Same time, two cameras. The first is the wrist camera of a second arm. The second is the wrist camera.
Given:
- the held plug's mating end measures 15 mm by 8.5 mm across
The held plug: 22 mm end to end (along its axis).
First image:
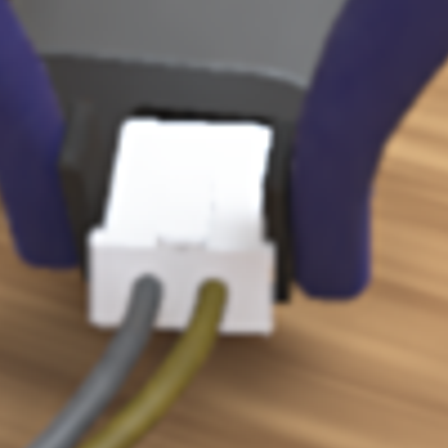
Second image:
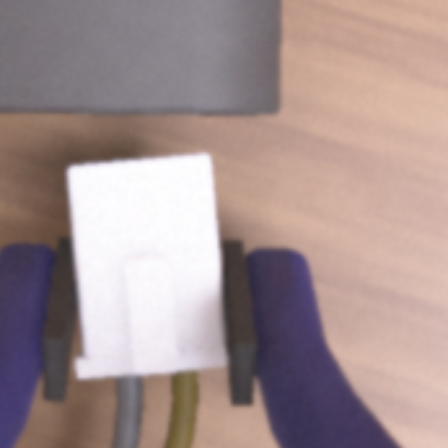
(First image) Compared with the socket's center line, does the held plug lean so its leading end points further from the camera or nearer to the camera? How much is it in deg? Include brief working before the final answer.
If it were straight, the held plug would be seen about 37° from end-on
It's seen about 32° from end-on
Its tail end leans 37 - 32 = 5° nearer to the camera, so its leading end points further from the camera
Answer: 5° further
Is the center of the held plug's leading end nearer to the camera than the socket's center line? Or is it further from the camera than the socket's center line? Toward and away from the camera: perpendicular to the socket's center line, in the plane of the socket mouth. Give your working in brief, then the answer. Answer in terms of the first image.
The first image: leading end at (199, 161), socket at (208, 149)
The second image: leading end at (138, 161), socket at (139, 113)
Let g be the gap along the axis, d the offset away from the first image's camera, and s the offset to the right in the first image
s ≈ -0.5 mm
In the first image it looks 1.3 mm out along the axis: 0.59 g + 0.81 d = 1.3
In the second image it looks 5.2 mm out along the axis: 1.0 g + 0.02 d = 5.2
Solving: g = 5.2 mm, d = -2.2 mm
Answer: Nearer
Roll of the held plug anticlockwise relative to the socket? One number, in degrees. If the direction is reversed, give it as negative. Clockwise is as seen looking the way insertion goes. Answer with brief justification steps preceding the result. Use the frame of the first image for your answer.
Across its leading end, its midline runs from (124, 157) to (274, 164)
Matched to the socket, that would run from (124, 157) to (274, 164)
So it's rolled about 0°
Answer: 0
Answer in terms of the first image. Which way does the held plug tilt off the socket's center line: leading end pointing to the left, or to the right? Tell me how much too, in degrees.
5° left
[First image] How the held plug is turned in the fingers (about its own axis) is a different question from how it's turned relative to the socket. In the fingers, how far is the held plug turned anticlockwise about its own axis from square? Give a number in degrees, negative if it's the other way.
0
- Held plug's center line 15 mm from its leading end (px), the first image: (187, 245)
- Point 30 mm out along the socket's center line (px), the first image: (150, 334)
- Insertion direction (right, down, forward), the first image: [0.22, -0.64, 0.74]
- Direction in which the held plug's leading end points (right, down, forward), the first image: [0.11, -0.60, 0.79]
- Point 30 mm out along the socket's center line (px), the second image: (135, 385)
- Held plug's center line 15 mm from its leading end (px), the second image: (150, 300)
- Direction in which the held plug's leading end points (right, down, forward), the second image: [-0.09, -1.00, 0.02]
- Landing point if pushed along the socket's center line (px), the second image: (139, 112)
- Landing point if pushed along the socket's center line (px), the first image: (208, 131)
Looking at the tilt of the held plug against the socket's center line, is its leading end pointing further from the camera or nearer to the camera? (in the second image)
Further
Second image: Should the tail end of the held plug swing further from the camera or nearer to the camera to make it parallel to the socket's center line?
Further
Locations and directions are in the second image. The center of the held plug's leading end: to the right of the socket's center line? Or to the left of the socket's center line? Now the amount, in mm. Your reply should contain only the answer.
0.0 mm
